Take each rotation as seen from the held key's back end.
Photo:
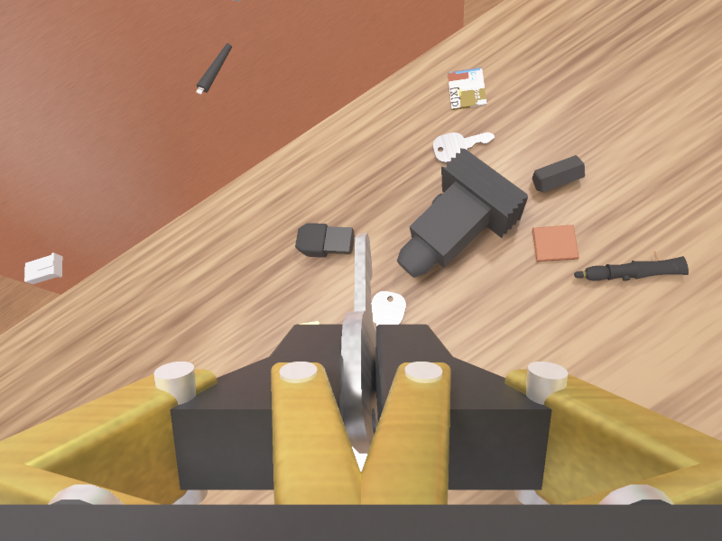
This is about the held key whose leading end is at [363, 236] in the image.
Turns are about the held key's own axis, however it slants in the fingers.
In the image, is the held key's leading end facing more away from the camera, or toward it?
Away

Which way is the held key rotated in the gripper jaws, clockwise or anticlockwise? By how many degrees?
Anticlockwise, 11 deg

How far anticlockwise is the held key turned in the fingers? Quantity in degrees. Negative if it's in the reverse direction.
11
